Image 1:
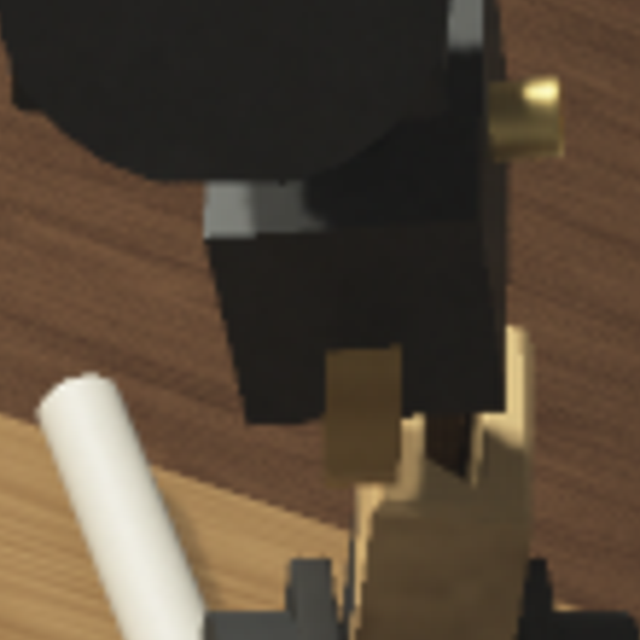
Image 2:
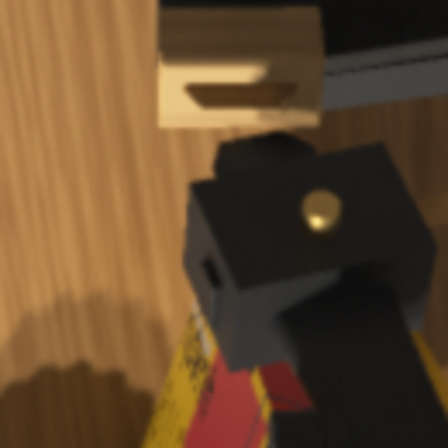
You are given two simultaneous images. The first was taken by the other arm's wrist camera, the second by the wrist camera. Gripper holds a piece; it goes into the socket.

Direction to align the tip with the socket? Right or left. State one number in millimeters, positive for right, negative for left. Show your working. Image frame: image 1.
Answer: Tip at (399, 364), socket at (454, 410)
Gap along the axis ≈ 2.4 mm
Pushed straight in, it lands at (393, 416)
Its miss has a component of 60.2 px left
Scale that way ≈ 26.52 px/mm
Offset = 60.2 / 26.52 = 2.3 mm
=> +2.3
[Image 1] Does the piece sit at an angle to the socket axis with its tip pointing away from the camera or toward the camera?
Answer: away
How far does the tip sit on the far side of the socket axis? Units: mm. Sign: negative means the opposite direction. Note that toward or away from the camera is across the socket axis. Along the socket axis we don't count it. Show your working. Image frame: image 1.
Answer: Image 1: tip at (399, 364), socket at (454, 410)
Image 2: tip at (250, 140), socket at (241, 96)
Let g be the gap along the axis, d the offset away from image 1's camera, and s the offset to the right in image 1
s ≈ -2.3 mm
In image 1 it looks 1.5 mm out along the axis: 0.81 g + 0.59 d + 0.01 s = 1.5
In image 2 it looks 0.5 mm across the axis (right is positive): -0.99 d + 0.16 s = 0.5
Solving: g = 2.5 mm, d = -0.9 mm
=> -0.9
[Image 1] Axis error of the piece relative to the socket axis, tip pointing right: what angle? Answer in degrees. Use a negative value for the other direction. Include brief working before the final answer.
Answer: Tip at (399, 364)
10 mm back along its center line: (370, 197)
If it were straight, that would be at (429, 139)
The difference has a component of 49.4 px left
At about 28.18 px/mm, that's 49.4 / 28.18 = 1.8 mm
Its tail end leans asin(1.8 / 10) = 10° that way, so its tip points right
=> +10
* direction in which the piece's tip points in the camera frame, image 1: [0.22, 0.54, 0.81]
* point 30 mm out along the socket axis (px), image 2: (258, 345)
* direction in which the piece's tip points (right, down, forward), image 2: [-0.30, -0.77, 0.57]
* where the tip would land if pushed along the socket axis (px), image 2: (249, 122)
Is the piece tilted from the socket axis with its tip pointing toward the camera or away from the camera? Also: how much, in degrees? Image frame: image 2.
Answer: toward, 13°
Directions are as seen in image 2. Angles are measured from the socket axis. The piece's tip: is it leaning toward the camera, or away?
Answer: toward
